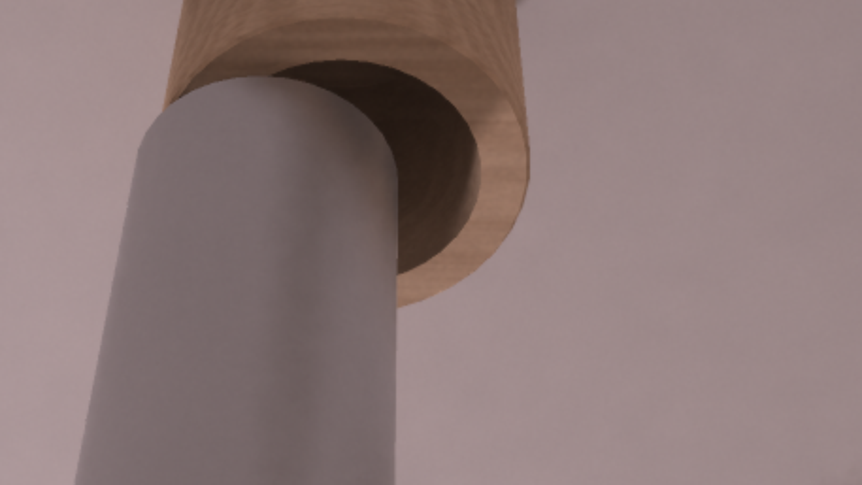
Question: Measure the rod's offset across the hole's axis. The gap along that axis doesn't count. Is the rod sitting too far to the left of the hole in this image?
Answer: Yes
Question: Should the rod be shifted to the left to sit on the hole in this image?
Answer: No
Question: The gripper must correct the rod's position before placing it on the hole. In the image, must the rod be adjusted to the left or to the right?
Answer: To the right
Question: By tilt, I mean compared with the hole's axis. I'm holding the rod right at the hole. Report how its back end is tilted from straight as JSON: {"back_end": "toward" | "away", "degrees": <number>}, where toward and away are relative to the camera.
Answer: {"back_end": "away", "degrees": 2}
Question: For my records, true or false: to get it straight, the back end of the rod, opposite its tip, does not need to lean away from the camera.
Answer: True
